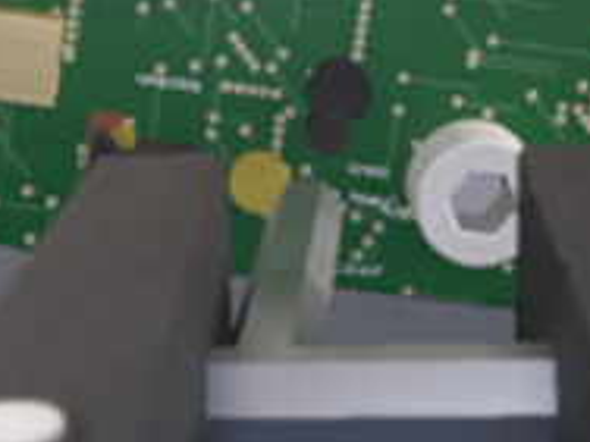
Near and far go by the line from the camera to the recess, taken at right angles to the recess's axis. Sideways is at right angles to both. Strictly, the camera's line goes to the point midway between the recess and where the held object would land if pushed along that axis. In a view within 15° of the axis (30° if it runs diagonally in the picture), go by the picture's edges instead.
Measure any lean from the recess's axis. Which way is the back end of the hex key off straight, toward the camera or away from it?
Toward the camera, by 6°.
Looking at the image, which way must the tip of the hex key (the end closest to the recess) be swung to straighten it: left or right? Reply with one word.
left
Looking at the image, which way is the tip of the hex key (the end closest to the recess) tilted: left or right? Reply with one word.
right
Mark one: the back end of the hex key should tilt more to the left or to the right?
right
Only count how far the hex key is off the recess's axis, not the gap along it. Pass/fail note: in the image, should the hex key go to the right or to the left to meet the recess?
To the right
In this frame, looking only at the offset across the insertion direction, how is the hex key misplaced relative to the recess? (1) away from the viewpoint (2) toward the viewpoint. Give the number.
2
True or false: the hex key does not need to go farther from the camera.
False
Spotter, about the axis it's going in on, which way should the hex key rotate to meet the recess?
Clockwise
